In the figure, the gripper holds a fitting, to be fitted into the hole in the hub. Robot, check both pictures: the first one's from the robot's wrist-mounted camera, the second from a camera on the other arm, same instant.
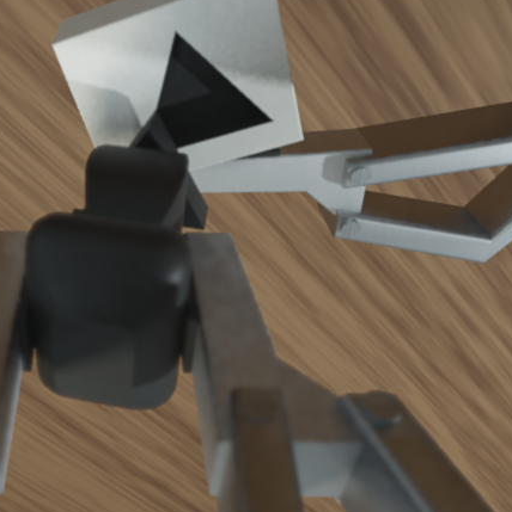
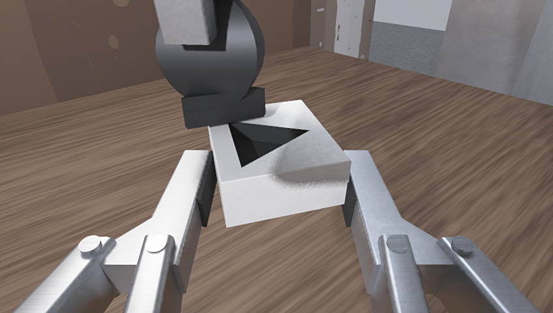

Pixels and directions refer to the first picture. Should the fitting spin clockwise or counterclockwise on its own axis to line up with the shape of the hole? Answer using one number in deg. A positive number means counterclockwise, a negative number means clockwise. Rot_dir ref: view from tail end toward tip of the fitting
20
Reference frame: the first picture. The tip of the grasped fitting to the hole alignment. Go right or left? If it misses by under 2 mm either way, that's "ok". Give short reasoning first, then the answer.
Tip at (152, 169), hole at (197, 106)
Gap along the axis ≈ 2.4 mm
Pushed straight in, it lands at (152, 163)
Its miss has a component of 48.3 px left
Scale that way ≈ 4.65 px/mm
Offset = 48.3 / 4.65 = 10.4 mm
Answer: right
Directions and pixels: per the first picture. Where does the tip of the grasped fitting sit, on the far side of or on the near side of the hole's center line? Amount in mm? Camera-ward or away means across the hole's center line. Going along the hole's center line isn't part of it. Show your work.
The first picture: tip at (152, 169), hole at (197, 106)
The second picture: tip at (221, 117), hole at (259, 137)
Let g be the gap along the axis, d the offset away from the first picture's camera, and s the offset to the right in the first picture
s ≈ -10.4 mm
In the first picture it looks 11.7 mm out along the axis: 0.42 g + 0.9 d + 0.09 s = 11.7
In the second picture it looks 7.5 mm out along the axis: 0.86 g + 0.01 d - 0.5 s = 7.5
Solving: g = 2.5 mm, d = 12.9 mm
Answer: far side, 12.9 mm
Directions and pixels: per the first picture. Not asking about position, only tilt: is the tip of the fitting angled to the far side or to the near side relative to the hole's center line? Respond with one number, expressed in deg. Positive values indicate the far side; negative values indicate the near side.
-1
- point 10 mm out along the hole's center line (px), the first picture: (200, 128)
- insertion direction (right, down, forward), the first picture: [0.06, -0.60, 0.79]
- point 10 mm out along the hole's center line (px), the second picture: (258, 108)
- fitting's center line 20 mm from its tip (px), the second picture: (214, 54)
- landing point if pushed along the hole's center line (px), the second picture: (221, 123)
